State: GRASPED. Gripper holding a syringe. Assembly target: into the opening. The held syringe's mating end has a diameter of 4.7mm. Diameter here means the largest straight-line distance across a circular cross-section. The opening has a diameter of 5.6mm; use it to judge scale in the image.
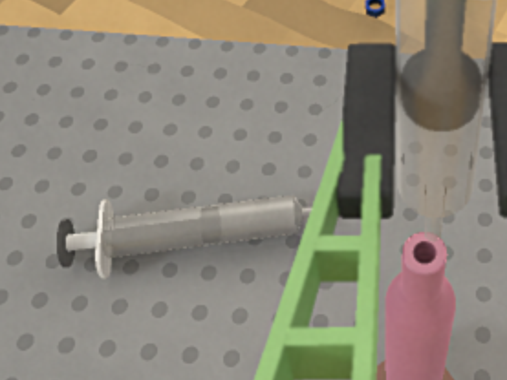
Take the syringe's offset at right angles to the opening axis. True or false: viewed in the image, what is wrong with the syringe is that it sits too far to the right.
True
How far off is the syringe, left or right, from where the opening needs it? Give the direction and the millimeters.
1.5 mm right
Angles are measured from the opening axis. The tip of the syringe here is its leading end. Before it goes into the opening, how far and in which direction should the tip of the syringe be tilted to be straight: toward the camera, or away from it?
2° away from the camera
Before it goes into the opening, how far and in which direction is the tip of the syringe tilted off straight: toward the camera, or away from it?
2° toward the camera
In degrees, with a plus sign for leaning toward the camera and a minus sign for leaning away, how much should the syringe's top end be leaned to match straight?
+2°
